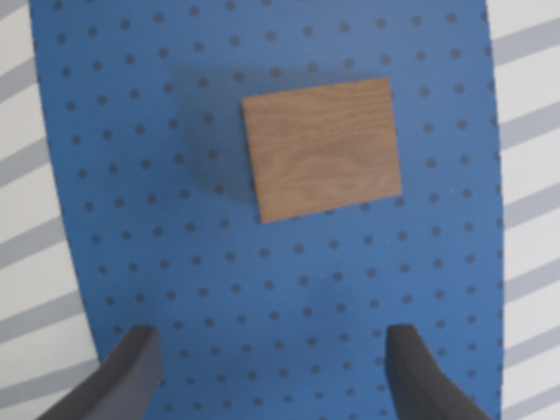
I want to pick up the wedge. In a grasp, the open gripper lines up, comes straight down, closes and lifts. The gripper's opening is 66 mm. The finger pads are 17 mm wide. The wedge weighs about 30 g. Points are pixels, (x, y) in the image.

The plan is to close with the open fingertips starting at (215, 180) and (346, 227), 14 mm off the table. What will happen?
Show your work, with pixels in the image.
Way in: clear.
The fingers overlap it by 8 mm from their tips.
They meet a corner or a slope.
That's too steep for friction to hold.
Answer: It slips out of the fingers as they lift.
